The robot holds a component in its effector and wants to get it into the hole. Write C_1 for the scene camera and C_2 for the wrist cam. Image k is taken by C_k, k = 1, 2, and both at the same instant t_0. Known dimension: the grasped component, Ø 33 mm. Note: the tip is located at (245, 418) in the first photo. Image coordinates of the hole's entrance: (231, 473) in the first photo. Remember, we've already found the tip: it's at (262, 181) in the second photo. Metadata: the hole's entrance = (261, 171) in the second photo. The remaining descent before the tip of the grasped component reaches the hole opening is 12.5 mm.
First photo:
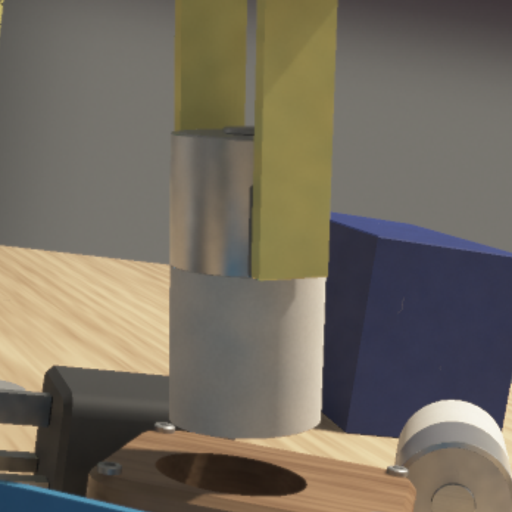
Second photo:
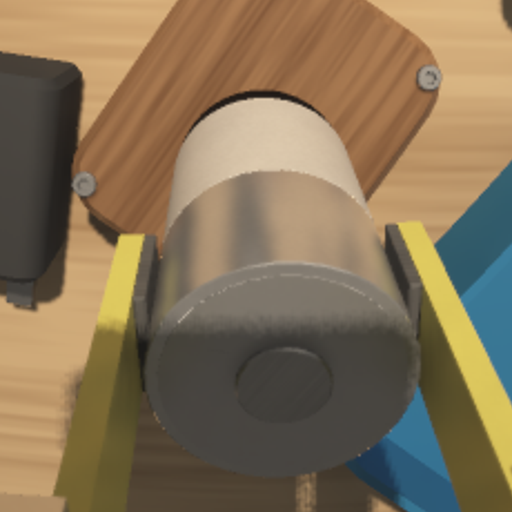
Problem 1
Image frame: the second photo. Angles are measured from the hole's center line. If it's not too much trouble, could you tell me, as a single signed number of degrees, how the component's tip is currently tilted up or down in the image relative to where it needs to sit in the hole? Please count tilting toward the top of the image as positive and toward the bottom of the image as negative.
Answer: +8°
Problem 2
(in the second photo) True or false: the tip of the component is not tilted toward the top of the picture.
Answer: False
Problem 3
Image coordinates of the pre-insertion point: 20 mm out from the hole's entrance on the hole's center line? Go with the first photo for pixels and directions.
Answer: (245, 384)
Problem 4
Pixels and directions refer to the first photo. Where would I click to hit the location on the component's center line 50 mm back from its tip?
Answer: (249, 187)
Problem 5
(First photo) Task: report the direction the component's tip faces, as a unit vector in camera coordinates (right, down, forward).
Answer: [-0.04, 0.97, 0.23]
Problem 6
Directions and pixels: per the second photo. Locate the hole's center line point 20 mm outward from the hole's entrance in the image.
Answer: (265, 199)
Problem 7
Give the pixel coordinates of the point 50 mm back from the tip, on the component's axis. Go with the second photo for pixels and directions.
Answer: (278, 331)
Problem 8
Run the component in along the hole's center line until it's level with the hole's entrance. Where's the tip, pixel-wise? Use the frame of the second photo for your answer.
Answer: (260, 165)
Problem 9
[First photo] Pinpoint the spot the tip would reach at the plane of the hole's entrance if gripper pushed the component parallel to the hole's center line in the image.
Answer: (236, 473)
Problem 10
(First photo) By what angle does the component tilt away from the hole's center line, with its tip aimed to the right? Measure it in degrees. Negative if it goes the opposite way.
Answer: 7
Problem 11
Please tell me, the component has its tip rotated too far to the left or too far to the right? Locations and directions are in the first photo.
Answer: Too far to the right.
